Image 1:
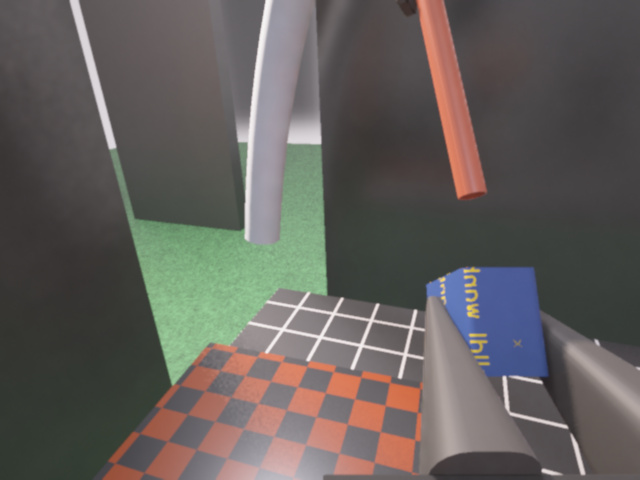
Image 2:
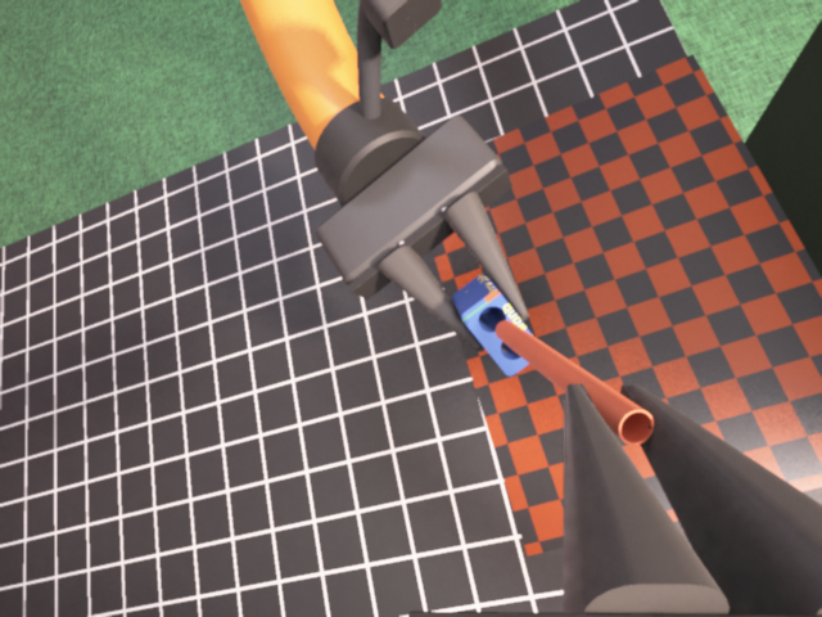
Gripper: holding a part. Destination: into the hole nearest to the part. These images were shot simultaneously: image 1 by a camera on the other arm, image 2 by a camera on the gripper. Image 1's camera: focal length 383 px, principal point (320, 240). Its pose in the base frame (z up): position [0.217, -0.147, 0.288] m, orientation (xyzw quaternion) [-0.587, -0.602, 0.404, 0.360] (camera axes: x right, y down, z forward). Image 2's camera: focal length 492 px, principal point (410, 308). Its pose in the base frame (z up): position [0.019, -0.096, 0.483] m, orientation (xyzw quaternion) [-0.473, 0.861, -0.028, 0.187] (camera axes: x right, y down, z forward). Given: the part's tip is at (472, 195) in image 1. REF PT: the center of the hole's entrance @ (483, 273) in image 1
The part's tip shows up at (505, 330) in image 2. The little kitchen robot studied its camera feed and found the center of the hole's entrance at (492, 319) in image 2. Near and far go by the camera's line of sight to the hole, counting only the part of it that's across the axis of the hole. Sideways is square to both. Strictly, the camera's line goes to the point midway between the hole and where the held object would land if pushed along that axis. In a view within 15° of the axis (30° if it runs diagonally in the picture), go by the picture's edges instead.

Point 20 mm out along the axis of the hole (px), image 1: (477, 222)
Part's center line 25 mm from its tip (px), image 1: (459, 135)
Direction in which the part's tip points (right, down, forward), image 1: [0.14, 0.97, -0.19]
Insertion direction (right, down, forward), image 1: [0.00, 0.97, -0.24]
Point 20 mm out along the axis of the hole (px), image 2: (501, 332)
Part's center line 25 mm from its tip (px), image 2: (523, 343)
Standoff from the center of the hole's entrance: 29.4 mm
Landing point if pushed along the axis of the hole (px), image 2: (492, 310)
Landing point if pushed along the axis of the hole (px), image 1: (480, 271)
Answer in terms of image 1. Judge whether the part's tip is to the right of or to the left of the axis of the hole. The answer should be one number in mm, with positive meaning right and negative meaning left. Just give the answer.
-1.0
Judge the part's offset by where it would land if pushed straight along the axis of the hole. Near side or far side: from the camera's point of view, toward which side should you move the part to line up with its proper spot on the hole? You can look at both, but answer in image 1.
Far side
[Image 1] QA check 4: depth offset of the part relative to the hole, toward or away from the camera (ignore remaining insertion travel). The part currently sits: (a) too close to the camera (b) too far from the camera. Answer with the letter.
a
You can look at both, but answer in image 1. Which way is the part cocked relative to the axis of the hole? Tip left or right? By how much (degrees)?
5.9 deg right
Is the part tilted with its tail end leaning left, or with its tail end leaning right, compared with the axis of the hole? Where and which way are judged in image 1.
Left
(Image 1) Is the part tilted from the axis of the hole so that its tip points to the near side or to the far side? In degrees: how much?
6.0 deg to the far side
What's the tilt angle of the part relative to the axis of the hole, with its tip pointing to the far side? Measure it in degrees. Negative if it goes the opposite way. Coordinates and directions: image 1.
6.0
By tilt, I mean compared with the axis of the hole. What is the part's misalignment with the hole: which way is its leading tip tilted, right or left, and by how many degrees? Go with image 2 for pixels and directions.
Left, 4.2 degrees
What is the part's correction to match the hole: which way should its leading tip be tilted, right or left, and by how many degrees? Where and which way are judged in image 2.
Right, 4.2 degrees
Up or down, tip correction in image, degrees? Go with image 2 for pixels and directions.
Up 7.3°
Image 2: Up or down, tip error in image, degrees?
Down 7.3°
